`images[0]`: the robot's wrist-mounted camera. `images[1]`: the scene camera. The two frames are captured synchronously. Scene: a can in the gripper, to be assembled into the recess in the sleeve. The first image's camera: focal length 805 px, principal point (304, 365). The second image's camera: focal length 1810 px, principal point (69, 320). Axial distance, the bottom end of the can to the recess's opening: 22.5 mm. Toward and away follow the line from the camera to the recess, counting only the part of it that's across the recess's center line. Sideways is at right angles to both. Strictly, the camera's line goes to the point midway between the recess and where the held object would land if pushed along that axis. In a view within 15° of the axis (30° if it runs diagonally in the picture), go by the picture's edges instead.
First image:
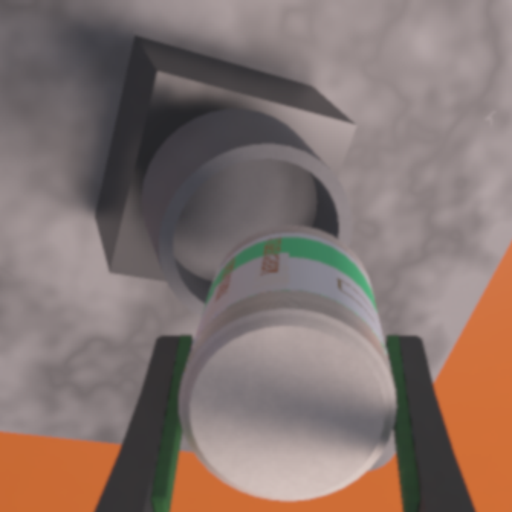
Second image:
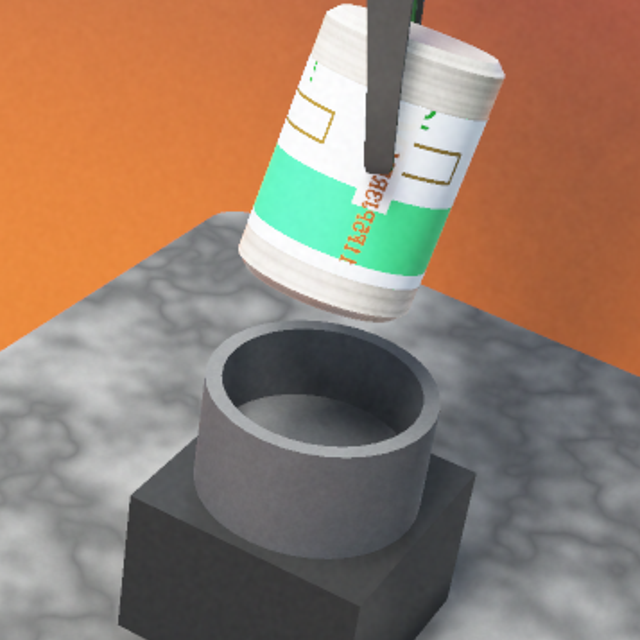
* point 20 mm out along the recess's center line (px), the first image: (283, 282)
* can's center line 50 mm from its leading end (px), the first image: (287, 413)
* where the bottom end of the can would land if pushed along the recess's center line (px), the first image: (263, 254)
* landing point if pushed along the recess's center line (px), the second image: (304, 384)
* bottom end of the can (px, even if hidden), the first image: (291, 301)
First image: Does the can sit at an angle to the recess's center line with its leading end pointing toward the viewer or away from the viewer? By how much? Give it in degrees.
away, 17.9°
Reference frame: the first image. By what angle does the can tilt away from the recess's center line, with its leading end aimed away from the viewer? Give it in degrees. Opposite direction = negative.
+17.9
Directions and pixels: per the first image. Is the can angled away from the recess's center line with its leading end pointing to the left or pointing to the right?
right
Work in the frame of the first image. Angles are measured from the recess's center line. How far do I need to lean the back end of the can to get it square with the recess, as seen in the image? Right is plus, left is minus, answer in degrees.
11.0°
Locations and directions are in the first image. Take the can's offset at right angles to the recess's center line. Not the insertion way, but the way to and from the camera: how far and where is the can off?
4 mm too far from the camera
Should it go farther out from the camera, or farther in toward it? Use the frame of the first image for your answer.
Farther in toward the camera, 4 mm.
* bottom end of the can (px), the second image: (319, 287)
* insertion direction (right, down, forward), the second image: [-0.06, 0.83, 0.55]
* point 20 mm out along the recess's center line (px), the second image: (336, 299)
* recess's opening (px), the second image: (322, 385)
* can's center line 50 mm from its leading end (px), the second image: (417, 38)
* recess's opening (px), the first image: (258, 241)
